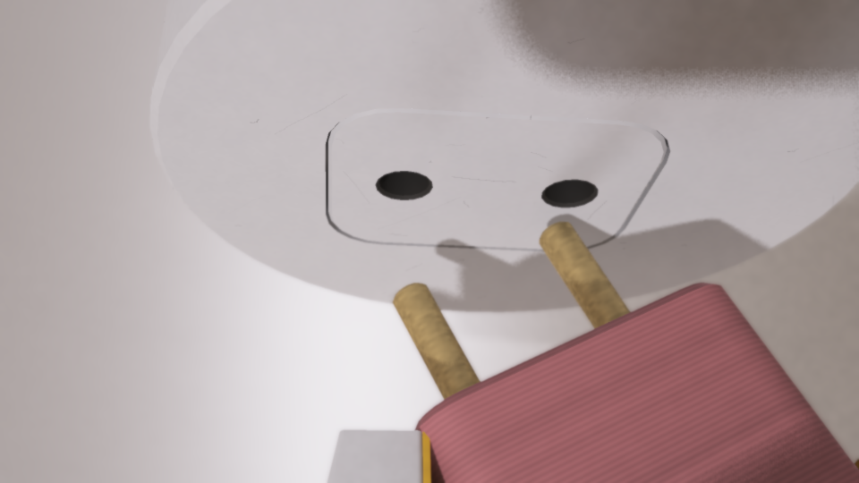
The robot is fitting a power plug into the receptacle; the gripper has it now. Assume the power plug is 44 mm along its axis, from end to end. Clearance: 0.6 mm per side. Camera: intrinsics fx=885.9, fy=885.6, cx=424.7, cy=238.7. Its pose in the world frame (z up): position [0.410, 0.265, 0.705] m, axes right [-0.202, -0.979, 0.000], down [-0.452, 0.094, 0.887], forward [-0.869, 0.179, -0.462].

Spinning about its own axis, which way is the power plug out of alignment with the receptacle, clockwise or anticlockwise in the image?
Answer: It's out anticlockwise.

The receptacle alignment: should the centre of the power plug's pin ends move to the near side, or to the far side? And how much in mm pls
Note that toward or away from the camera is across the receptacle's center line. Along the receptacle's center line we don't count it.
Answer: 4.9 mm to the near side

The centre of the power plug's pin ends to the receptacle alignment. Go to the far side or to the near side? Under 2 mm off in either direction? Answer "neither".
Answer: Near side

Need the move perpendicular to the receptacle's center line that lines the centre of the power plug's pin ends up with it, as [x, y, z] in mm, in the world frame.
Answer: [4.7, -1.5, 0.0]

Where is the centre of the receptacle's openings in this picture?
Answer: (487, 190)

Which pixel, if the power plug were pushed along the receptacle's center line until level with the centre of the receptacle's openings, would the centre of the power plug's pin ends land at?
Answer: (480, 211)

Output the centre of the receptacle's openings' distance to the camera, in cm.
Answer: 10.1 cm

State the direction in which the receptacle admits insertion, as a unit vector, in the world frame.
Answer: [0.00, 0.00, -1.00]

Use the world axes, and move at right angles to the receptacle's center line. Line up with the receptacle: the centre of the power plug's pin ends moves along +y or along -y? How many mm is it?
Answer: 1.5 mm -y

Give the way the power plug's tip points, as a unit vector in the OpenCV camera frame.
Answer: [-0.45, -0.78, 0.45]

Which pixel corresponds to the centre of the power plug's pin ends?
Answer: (482, 260)

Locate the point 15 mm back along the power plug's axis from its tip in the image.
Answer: (548, 369)

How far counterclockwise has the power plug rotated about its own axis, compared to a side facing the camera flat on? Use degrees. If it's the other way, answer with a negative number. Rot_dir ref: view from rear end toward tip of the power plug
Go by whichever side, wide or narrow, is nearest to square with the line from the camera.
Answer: -20
